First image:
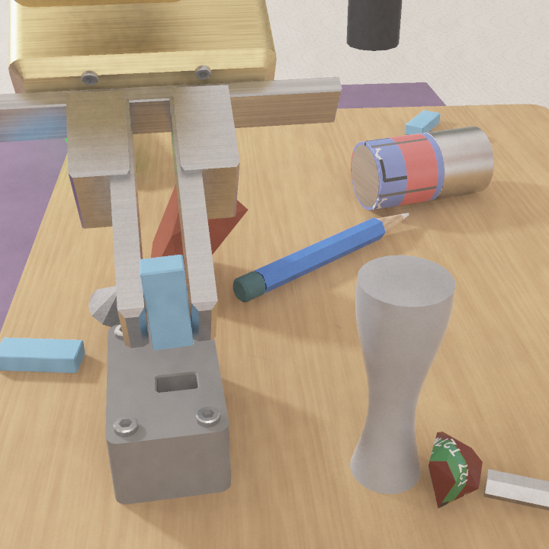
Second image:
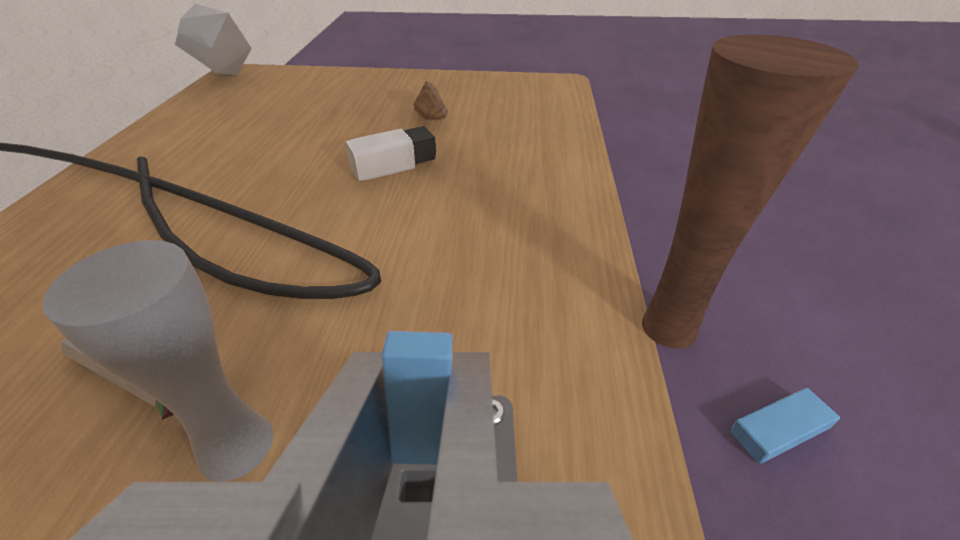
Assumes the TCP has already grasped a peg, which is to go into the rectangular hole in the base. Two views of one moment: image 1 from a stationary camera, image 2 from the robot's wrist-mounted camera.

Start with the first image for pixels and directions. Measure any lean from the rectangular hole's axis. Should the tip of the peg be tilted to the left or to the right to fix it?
The tip should be tilted to the left.
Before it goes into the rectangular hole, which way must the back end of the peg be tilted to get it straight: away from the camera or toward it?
The back end must be tilted 9.5° away from the camera.
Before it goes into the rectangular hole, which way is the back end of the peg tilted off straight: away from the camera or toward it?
The back end is tilted 9.5° toward the camera.
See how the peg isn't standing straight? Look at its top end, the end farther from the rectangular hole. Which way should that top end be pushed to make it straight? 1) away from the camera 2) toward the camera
1
